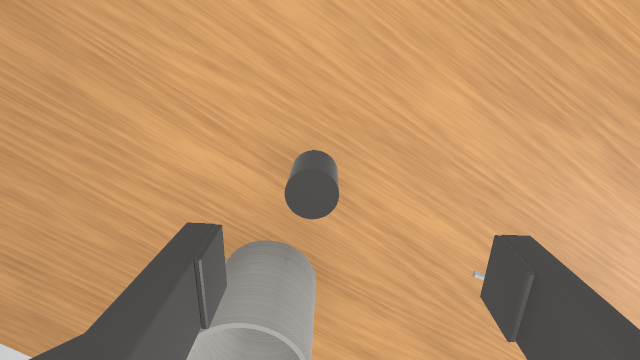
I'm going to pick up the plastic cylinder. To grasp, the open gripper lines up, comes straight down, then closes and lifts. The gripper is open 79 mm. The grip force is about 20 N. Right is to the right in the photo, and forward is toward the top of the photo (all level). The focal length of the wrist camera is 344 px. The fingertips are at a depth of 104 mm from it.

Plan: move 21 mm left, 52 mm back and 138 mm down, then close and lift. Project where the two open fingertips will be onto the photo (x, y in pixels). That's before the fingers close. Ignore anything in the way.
[257, 211] and [365, 215]

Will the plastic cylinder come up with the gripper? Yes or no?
No
